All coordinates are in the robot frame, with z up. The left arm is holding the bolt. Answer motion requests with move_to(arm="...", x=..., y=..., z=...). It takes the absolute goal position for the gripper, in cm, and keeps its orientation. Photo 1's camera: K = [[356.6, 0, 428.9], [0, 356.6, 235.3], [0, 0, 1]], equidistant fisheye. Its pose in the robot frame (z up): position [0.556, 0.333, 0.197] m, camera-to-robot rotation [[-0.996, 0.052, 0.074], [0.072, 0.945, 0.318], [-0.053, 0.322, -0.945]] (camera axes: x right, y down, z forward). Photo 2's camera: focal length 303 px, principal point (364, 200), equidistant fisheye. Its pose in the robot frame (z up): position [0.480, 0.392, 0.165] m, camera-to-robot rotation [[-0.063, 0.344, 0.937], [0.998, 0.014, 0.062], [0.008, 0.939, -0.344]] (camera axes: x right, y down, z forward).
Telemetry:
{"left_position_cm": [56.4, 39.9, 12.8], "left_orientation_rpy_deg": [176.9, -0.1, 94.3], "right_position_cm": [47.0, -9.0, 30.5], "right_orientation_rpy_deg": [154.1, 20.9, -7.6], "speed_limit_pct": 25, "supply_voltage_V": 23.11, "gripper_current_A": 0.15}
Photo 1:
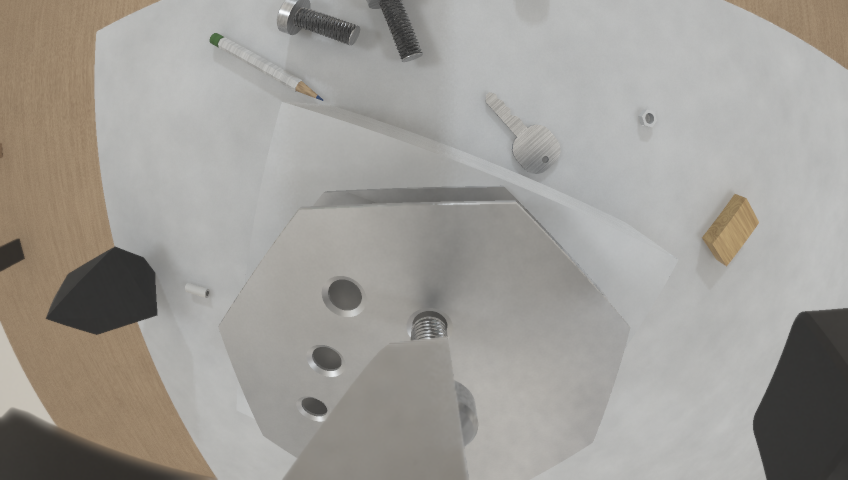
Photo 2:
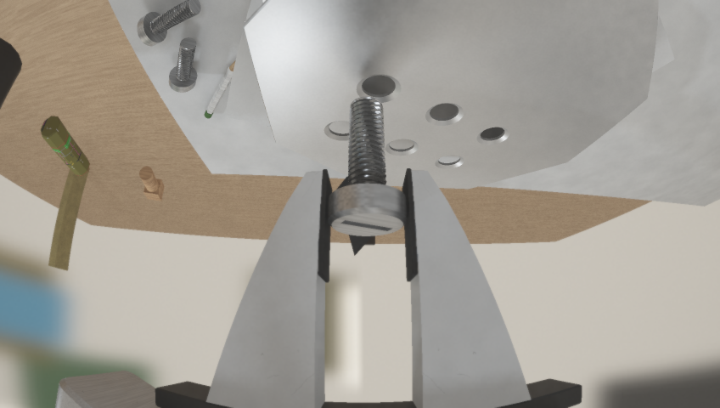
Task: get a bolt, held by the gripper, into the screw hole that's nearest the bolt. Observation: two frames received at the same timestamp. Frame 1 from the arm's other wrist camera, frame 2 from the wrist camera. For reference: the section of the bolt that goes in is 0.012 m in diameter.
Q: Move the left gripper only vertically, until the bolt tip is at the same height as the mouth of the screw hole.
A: move_to(arm="left", x=56.4, y=39.9, z=11.9)
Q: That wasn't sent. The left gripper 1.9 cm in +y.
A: move_to(arm="left", x=56.4, y=41.8, z=12.8)
